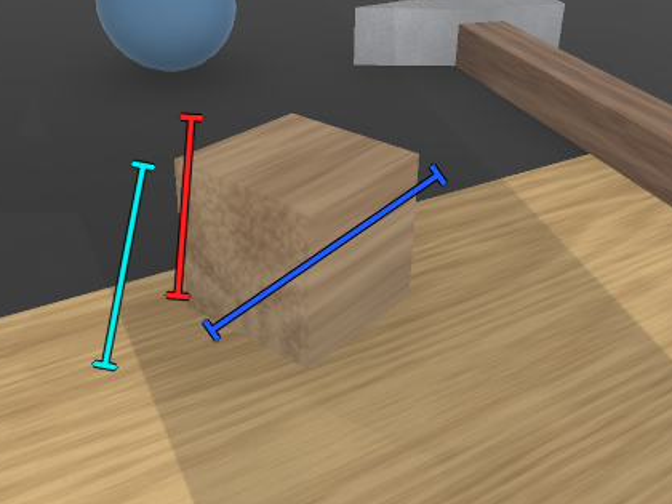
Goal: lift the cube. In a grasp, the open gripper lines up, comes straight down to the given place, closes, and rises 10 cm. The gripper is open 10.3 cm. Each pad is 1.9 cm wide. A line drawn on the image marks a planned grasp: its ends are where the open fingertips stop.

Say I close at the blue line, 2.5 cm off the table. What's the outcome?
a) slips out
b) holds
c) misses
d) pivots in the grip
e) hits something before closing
b
